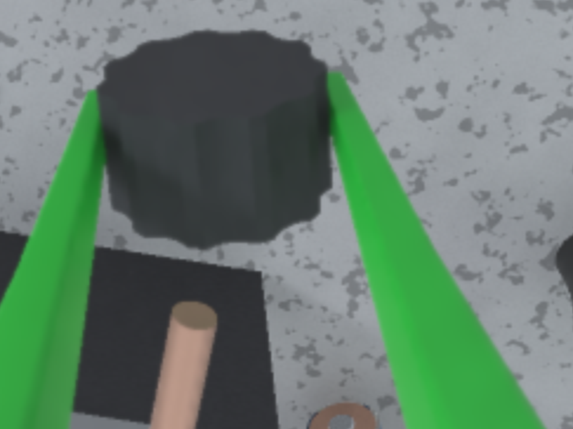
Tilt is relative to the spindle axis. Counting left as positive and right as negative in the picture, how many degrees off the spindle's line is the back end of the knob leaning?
14°
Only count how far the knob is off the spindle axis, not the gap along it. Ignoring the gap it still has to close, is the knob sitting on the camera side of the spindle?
No
